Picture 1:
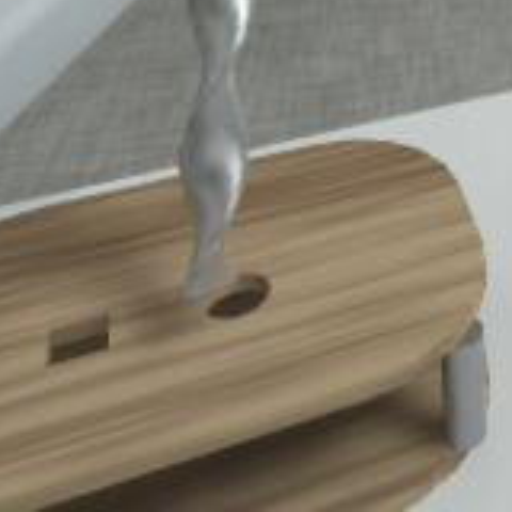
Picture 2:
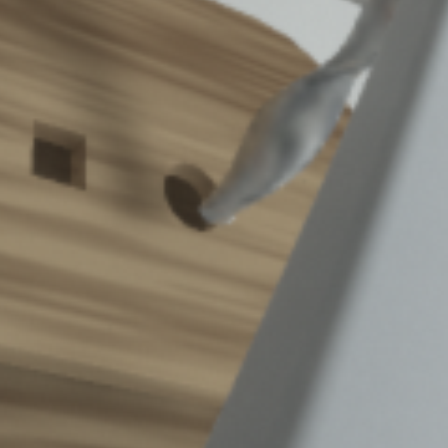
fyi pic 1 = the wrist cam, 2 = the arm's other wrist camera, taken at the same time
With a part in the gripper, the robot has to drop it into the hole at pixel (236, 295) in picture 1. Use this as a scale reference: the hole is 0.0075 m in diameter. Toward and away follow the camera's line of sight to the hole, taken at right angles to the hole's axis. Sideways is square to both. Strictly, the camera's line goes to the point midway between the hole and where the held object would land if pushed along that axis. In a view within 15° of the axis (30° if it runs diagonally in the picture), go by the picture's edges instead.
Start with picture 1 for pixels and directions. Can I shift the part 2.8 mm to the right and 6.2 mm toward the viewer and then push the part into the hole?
No. That move goes the wrong way. Tilt the part's tail end 8° to the left and 20° toward the viewer, pivoting on its leading end. Move the part 2.8 mm to the right and 6.2 mm away from the viewer. Then push it straight in.
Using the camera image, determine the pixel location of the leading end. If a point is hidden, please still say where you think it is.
(207, 288)
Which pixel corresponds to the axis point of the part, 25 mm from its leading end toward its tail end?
(218, 56)
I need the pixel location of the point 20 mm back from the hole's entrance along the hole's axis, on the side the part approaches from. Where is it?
(221, 146)
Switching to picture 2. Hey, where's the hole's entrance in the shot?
(193, 196)
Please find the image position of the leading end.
(217, 211)
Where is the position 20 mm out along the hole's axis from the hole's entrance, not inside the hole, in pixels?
(321, 91)
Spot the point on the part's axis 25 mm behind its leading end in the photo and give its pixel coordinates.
(389, 17)
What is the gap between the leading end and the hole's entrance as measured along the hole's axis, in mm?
6.7 mm
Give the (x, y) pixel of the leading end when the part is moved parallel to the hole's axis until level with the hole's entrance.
(173, 246)
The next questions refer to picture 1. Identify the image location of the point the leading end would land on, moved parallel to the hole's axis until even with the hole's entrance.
(213, 339)
